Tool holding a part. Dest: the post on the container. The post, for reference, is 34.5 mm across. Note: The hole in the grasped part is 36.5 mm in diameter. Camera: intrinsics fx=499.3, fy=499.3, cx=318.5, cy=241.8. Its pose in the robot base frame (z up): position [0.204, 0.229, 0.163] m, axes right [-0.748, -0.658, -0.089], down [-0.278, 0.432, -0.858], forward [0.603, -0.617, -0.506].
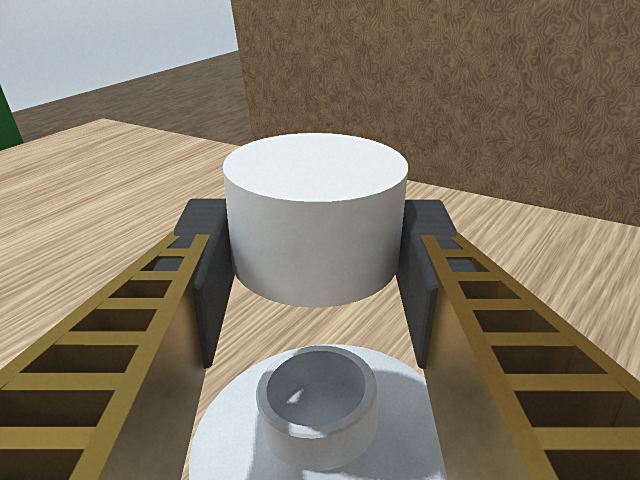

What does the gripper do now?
Tilt the part's upper end 6° left, pivoting on its bottom. Shift the part 3.9 mm left and 3.4 mm toward the camera. Then slide it straight on.

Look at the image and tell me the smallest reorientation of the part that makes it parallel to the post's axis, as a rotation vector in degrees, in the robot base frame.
[-4, 4, 0]

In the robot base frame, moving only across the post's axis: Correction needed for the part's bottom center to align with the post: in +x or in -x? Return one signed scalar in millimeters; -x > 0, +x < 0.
-0.2

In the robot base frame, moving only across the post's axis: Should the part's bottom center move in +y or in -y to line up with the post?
+y

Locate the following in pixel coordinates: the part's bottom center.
[315, 257]

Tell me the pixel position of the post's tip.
[315, 385]

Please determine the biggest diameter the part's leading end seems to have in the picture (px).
166 px

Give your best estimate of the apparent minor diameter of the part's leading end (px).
88 px

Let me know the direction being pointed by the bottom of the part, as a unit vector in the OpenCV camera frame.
[-0.01, 0.86, 0.50]

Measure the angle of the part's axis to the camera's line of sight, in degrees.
58°

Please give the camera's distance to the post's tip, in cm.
14.8 cm

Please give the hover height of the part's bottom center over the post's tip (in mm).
40.5 mm

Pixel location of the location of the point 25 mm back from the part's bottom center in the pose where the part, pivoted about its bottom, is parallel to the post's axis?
[304, 163]
